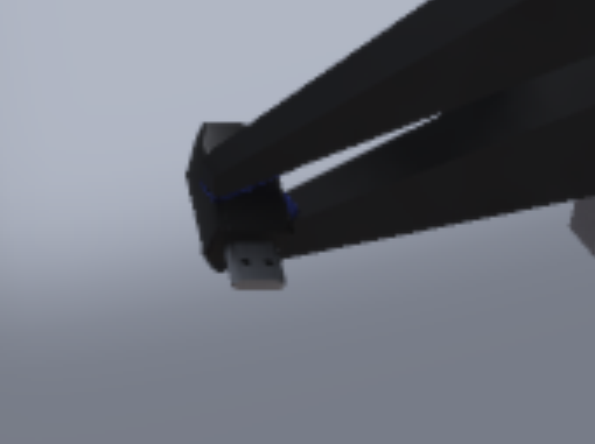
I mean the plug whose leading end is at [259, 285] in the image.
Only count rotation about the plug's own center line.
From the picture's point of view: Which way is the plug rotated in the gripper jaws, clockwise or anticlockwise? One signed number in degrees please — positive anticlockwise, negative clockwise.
-16
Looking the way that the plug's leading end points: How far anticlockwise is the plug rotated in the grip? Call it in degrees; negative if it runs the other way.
+16
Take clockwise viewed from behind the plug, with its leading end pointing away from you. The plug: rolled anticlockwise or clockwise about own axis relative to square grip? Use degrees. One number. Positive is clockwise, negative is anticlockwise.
-16
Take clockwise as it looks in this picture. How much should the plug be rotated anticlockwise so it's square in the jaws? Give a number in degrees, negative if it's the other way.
+16
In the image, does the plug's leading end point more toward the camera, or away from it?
toward
